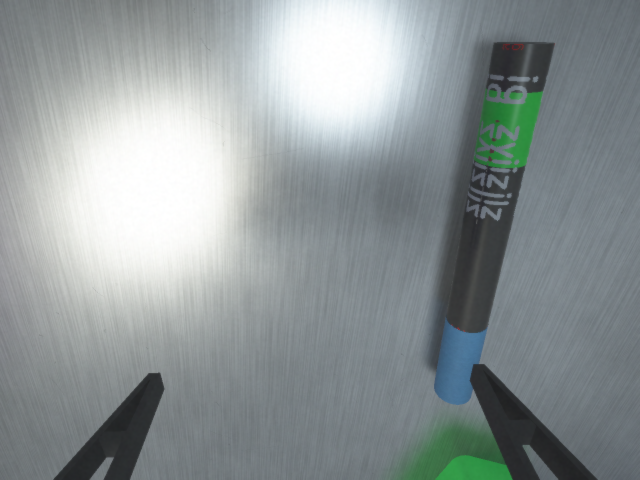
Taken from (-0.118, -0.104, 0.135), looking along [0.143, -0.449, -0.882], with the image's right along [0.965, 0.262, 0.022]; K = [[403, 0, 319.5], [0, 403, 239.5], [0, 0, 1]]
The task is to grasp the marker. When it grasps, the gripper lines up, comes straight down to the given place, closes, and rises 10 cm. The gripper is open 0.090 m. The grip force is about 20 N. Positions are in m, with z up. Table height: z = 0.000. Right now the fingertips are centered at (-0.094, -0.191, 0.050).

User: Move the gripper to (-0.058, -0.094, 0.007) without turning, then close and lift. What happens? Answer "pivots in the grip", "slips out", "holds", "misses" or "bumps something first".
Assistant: holds
